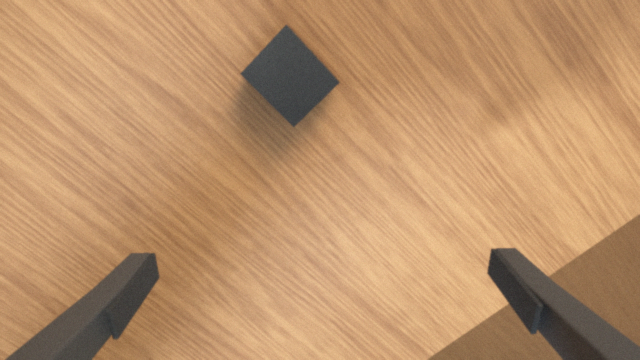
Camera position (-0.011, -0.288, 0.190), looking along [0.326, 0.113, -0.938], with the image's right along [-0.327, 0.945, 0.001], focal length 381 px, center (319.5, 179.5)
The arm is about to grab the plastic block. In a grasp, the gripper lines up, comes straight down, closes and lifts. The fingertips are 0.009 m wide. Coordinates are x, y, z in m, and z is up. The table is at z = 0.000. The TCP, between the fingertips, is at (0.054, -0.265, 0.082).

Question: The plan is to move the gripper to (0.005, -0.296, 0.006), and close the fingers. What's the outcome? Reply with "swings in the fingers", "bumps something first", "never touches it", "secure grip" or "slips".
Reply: secure grip
